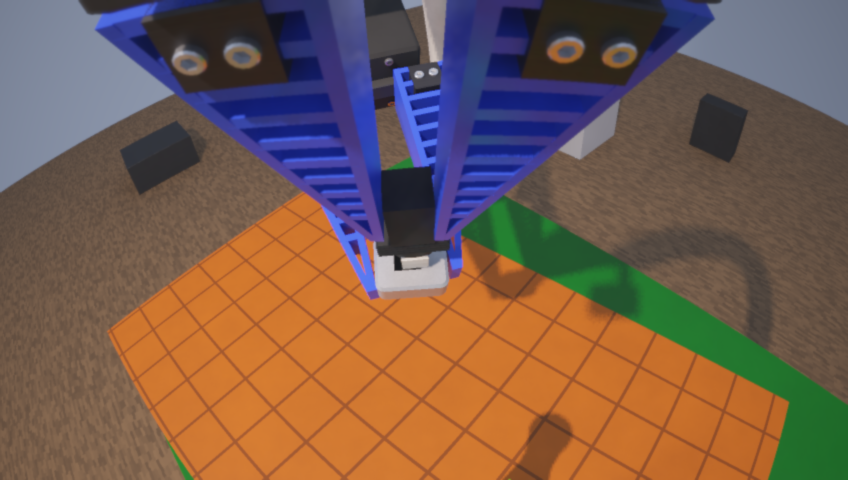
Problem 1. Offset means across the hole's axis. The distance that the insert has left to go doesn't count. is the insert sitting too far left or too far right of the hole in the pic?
too far right
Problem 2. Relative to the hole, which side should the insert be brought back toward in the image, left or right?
Left
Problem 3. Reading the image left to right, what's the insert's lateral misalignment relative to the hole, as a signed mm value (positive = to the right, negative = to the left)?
+4 mm
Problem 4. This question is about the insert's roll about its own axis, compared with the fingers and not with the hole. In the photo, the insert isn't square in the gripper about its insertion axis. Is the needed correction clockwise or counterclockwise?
Clockwise
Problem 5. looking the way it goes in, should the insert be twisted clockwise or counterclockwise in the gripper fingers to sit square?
clockwise
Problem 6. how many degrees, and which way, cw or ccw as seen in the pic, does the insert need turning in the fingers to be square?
4° cw
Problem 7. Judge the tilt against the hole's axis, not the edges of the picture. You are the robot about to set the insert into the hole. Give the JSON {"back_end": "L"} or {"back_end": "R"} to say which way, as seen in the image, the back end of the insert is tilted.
{"back_end": "L"}
